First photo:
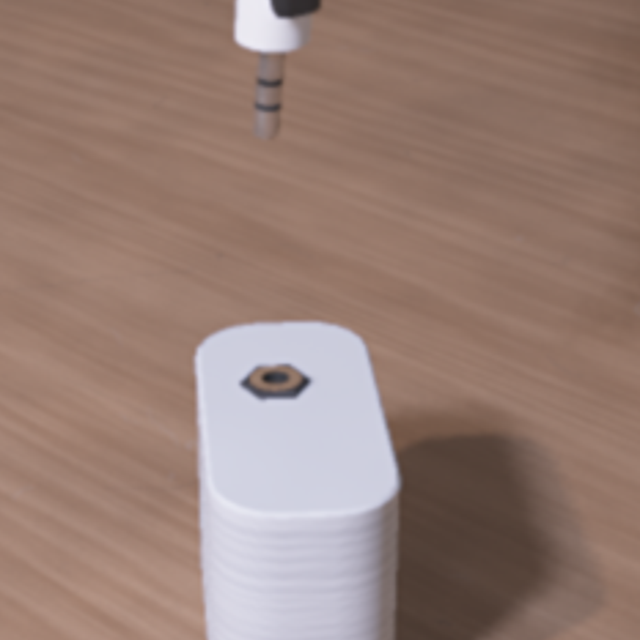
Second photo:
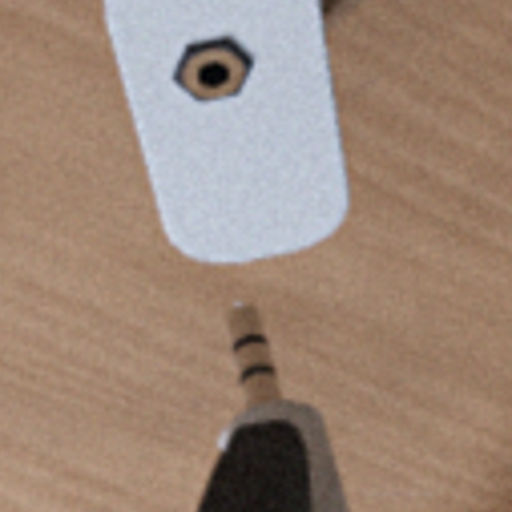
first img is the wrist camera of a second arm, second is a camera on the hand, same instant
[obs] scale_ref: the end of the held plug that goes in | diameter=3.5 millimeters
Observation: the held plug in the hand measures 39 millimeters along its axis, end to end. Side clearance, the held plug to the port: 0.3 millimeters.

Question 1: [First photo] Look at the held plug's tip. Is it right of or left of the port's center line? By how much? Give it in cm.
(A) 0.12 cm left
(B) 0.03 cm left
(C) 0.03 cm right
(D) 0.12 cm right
A
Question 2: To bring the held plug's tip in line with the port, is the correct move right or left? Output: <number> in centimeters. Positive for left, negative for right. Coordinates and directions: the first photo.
-0.12
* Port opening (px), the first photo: [275, 377]
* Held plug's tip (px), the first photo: [265, 135]
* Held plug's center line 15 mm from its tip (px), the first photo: [273, 29]
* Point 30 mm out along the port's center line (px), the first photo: [274, 185]
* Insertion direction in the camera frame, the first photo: [0.09, 0.85, 0.51]
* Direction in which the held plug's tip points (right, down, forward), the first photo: [0.02, 0.83, 0.55]
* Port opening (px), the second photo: [213, 74]
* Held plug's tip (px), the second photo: [241, 311]
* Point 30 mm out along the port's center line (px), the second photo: [244, 255]
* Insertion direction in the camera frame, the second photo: [-0.12, -0.59, 0.80]
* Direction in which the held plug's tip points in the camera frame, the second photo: [-0.19, -0.61, 0.77]
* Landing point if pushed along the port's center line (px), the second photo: [204, 76]
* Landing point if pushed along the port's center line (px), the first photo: [267, 378]
